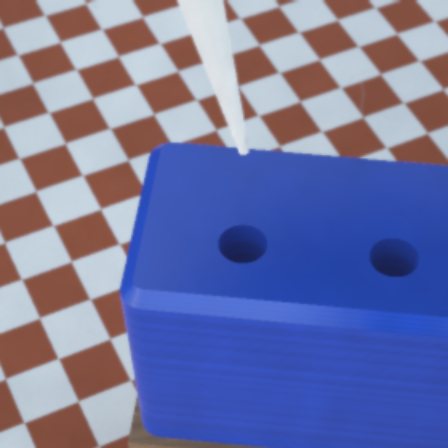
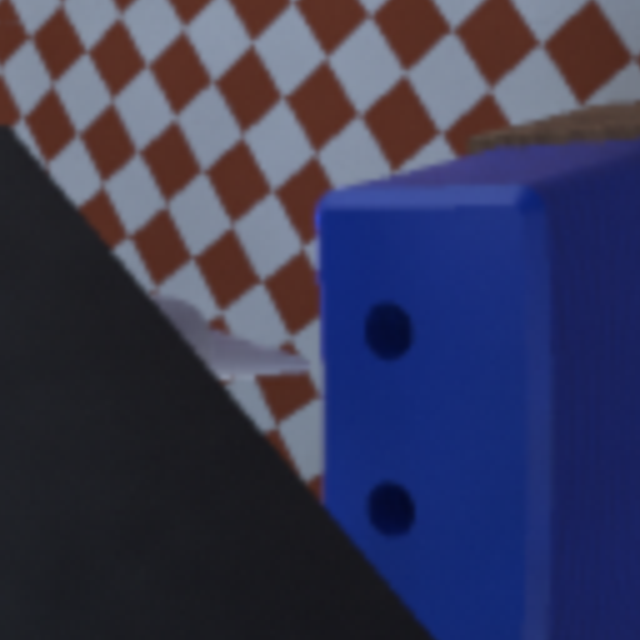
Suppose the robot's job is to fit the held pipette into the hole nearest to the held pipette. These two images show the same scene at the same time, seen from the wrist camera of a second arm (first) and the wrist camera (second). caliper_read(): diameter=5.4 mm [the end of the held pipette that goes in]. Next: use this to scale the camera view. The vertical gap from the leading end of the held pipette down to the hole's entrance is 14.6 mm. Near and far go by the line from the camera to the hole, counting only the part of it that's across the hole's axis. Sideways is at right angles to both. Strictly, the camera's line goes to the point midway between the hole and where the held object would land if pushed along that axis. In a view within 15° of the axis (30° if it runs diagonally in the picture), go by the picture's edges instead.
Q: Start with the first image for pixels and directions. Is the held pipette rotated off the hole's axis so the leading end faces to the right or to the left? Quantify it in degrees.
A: right, 14°

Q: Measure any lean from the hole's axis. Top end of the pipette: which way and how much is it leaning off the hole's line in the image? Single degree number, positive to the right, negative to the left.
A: -14°

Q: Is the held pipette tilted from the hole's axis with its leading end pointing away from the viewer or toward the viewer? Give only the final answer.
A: toward

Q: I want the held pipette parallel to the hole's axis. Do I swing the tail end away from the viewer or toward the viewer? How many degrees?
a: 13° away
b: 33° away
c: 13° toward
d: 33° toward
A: c

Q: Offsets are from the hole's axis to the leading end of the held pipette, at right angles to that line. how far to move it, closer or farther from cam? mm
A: closer, 1.1 mm

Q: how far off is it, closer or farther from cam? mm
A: farther, 1.1 mm
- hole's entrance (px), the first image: [242, 243]
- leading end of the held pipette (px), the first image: [244, 151]
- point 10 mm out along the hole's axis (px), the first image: [242, 187]
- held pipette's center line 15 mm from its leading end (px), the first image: [208, 27]
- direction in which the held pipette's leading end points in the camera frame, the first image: [0.23, 0.69, 0.69]
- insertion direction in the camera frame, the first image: [-0.01, 0.53, 0.85]
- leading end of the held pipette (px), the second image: [305, 365]
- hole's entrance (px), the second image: [388, 331]
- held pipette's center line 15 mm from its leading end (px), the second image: [226, 357]
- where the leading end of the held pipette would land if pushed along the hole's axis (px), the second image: [397, 332]
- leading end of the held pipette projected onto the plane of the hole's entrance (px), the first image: [244, 236]
